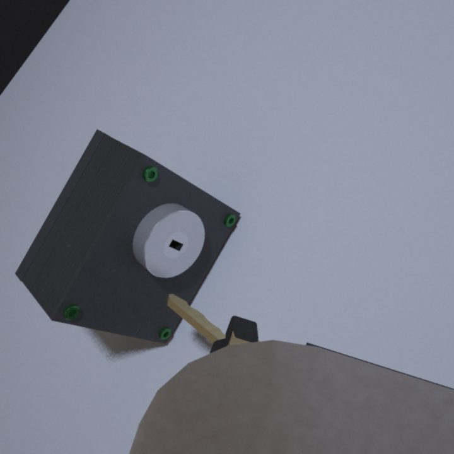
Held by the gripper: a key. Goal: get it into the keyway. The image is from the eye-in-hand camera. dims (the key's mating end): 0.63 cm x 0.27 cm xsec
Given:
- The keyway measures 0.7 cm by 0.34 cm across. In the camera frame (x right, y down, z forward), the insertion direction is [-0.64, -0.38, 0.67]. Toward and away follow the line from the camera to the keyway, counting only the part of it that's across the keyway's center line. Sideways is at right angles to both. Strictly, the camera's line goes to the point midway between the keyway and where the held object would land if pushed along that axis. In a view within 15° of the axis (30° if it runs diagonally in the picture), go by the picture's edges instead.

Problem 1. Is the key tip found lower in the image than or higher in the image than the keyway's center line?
lower
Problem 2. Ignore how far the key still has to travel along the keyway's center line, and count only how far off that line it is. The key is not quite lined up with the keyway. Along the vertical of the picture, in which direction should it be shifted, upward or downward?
Upward
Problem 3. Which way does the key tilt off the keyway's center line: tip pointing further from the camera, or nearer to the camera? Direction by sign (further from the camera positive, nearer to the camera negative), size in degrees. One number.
-4
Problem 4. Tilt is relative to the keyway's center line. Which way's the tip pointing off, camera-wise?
Toward the camera.
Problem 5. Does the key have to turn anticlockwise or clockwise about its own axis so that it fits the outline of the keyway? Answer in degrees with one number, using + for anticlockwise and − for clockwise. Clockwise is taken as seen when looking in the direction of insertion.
-17
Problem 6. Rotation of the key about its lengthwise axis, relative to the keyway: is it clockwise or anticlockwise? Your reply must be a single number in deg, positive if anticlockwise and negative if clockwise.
17
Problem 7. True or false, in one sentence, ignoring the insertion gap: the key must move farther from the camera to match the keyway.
True, it must move farther from the camera.
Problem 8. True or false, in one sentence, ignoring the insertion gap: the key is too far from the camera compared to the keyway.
False, it is not too far from the camera.
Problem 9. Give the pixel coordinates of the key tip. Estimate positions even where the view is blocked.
(169, 297)
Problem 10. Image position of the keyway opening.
(176, 245)
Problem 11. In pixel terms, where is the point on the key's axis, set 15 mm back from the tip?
(195, 317)
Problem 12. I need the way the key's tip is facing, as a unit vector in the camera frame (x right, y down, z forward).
[-0.68, -0.40, 0.62]
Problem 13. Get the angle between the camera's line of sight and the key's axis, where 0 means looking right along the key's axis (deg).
51
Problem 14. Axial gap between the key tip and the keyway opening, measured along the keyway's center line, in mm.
20 mm
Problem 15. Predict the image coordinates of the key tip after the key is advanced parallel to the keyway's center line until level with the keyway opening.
(141, 273)
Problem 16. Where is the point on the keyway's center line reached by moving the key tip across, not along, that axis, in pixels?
(205, 266)
